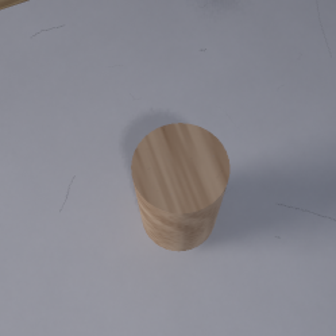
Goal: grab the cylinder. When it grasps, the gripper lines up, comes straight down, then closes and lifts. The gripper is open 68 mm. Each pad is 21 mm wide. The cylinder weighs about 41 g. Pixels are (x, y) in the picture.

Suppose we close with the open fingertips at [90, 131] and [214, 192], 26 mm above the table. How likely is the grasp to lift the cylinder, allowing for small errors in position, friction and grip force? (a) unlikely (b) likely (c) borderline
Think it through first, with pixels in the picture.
Way in: a finger hits the cylinder at [228, 157].
Answer: a
